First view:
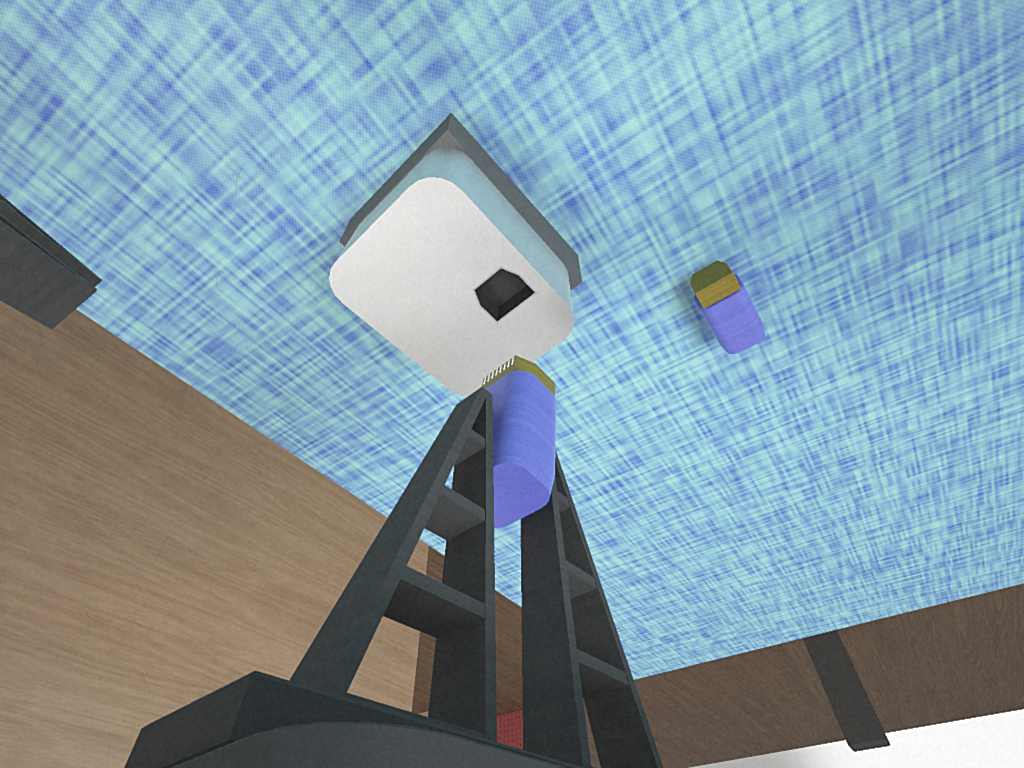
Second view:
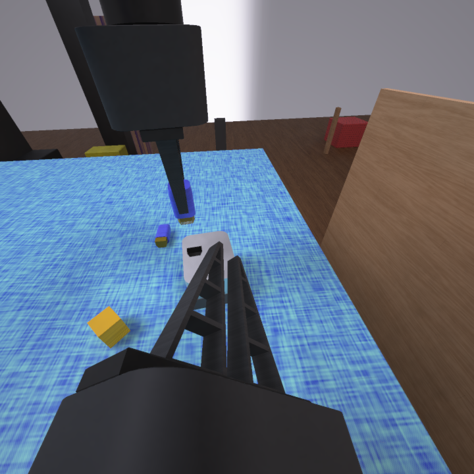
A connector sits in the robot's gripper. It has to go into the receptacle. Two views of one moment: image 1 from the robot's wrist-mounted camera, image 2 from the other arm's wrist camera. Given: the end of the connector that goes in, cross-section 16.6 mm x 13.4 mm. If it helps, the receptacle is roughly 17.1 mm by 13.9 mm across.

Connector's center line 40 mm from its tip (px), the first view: (502, 490)
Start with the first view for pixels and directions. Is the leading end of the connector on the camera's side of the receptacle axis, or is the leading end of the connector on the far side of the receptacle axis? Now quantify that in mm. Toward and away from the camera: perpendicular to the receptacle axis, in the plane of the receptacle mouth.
Far side, 3.1 mm
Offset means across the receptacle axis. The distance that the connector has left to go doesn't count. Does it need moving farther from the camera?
No.
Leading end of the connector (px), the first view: (516, 382)
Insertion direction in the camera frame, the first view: [0.02, -0.64, 0.77]
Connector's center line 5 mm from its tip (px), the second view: (185, 216)
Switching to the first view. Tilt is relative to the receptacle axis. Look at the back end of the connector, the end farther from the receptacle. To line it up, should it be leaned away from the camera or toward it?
Away
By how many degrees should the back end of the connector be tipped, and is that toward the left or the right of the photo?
3°, toward the right.
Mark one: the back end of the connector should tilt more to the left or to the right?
right
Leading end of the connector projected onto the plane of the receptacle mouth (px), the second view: (192, 247)
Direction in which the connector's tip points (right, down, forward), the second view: [0.00, 0.63, 0.78]
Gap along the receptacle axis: 43.1 mm
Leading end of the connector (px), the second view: (186, 219)
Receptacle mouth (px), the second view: (194, 251)
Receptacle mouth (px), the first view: (501, 293)
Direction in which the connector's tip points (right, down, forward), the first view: [0.08, -0.58, 0.81]
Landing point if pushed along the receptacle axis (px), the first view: (518, 302)
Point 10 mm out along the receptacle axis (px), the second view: (193, 245)
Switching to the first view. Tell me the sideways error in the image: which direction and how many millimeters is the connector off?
Right, 5.6 mm
